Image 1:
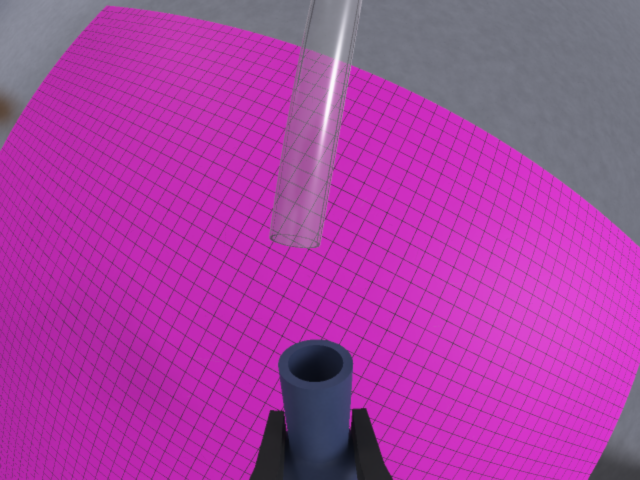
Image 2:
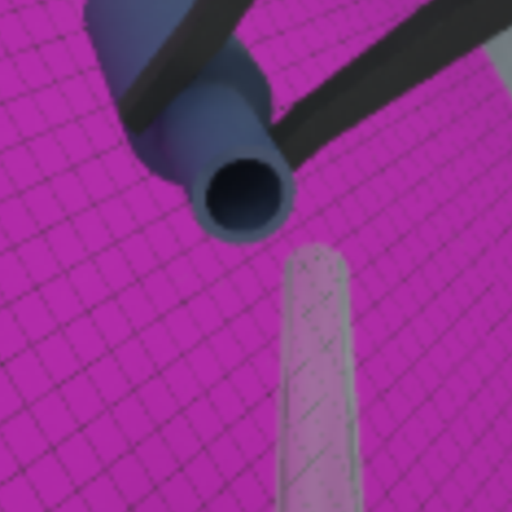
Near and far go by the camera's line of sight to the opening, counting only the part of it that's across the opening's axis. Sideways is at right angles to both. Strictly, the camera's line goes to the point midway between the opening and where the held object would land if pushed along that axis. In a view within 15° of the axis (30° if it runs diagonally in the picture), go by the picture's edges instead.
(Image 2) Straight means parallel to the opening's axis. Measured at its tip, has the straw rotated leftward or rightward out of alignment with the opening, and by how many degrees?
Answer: Rightward, 12°
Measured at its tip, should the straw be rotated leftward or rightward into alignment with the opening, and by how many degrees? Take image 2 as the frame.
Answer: Leftward, 12°
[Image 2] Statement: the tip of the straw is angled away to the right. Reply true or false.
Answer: true
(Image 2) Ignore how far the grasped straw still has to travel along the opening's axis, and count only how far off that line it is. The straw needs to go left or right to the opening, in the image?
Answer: Left
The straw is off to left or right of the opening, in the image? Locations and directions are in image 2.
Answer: Right
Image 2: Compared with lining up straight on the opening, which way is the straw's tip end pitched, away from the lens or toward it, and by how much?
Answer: Away from the lens, 8°
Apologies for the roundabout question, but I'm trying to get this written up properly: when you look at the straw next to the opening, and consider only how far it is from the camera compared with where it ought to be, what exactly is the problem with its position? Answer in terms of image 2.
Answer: It's too far from the camera
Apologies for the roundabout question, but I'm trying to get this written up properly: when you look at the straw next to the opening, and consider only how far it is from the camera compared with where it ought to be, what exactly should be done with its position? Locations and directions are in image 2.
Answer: Move it closer to the camera
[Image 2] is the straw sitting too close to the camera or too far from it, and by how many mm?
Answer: too far from the camera, 1.9 mm
